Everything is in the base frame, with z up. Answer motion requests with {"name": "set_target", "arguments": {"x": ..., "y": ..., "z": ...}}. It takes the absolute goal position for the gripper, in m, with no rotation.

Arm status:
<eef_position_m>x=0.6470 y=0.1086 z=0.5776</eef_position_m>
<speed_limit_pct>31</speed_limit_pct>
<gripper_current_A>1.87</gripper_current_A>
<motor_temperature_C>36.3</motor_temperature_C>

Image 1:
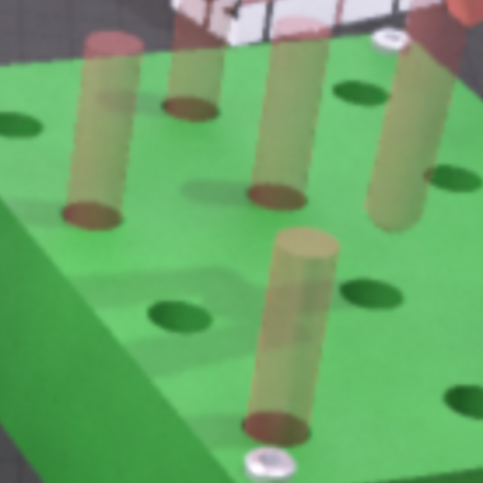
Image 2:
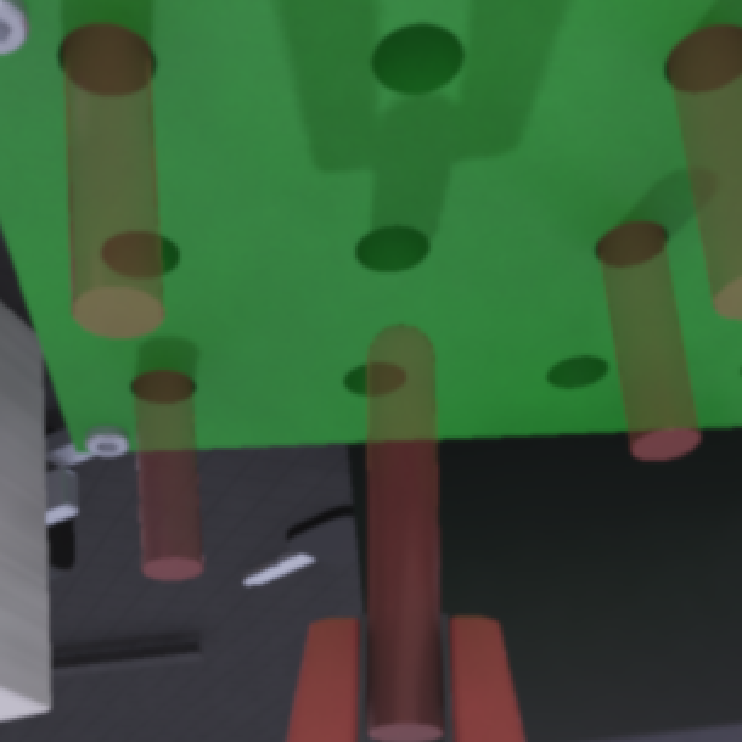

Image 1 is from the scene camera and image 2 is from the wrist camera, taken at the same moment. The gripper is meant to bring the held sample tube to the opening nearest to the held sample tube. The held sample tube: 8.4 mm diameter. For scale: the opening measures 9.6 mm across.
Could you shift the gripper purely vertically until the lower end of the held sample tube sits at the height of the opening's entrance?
{"name": "set_target", "arguments": {"x": 0.6470, "y": 0.1086, "z": 0.5667}}
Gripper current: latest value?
1.87 A
